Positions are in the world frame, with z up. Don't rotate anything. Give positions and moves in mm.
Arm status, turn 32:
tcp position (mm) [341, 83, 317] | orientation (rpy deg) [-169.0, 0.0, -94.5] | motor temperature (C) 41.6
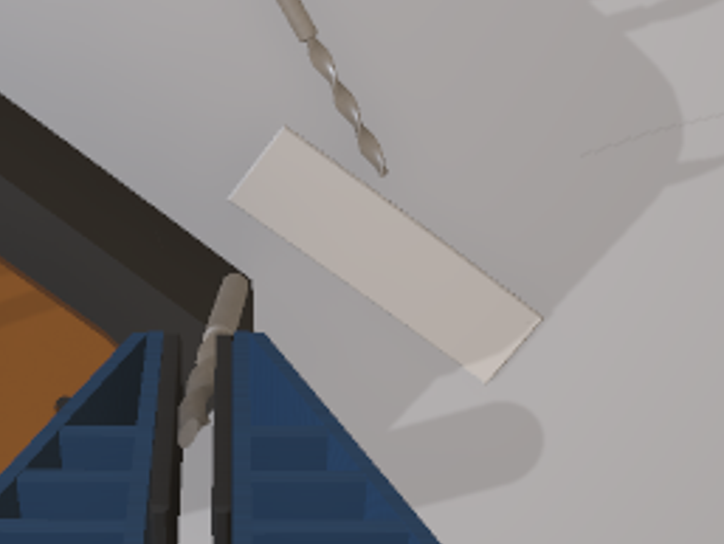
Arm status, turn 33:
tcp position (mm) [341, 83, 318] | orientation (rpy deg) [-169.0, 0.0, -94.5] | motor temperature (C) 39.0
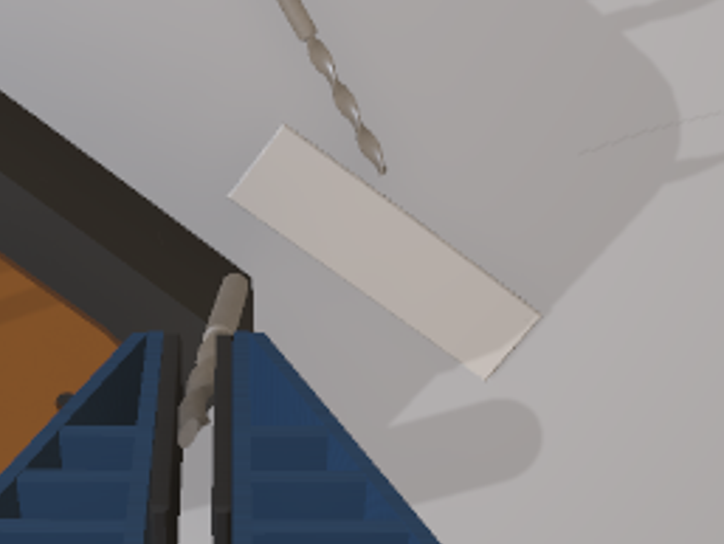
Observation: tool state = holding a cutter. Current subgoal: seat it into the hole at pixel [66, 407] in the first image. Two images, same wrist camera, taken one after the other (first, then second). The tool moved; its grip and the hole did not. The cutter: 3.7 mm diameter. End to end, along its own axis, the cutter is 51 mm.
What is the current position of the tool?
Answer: [341, 83, 318]

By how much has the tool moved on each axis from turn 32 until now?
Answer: [0, 0, 1]
